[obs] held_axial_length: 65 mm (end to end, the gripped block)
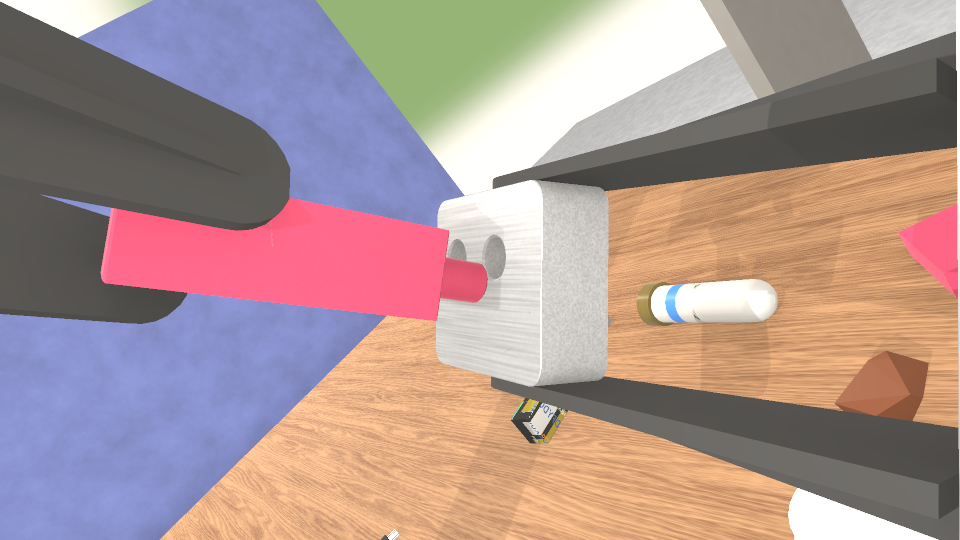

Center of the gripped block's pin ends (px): (458, 281)
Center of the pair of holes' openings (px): (474, 259)
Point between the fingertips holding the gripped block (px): (230, 241)
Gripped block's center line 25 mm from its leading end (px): (347, 264)
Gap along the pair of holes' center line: 4.0 mm
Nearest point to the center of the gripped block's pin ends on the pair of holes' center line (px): (458, 258)
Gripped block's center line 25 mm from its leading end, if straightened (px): (345, 280)
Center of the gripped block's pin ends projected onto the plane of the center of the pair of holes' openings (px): (474, 281)
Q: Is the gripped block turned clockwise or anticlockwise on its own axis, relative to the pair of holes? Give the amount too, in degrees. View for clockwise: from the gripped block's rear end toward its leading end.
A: 2° clockwise
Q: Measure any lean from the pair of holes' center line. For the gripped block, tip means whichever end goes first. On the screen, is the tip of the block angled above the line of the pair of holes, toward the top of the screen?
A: No
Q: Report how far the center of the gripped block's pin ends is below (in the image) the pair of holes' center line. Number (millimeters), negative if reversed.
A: 5.0
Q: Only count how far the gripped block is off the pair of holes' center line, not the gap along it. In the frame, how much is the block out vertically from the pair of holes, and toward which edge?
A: 5.0 mm, toward the bottom edge
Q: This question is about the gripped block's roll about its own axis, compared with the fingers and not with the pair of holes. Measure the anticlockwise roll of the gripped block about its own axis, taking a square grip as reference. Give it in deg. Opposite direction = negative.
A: -26
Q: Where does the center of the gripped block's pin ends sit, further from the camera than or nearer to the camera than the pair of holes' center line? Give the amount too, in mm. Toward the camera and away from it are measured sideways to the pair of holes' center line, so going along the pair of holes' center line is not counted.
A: 0.4 mm nearer
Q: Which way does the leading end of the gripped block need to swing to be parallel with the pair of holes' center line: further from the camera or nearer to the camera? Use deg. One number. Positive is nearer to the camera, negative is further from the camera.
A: 2
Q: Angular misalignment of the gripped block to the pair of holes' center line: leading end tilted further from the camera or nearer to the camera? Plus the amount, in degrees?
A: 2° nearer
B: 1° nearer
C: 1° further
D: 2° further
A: D
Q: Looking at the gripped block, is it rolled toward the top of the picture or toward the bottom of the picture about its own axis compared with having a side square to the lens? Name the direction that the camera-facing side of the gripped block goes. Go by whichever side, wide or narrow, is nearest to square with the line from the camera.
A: Up
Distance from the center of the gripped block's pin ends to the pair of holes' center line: 5.0 mm
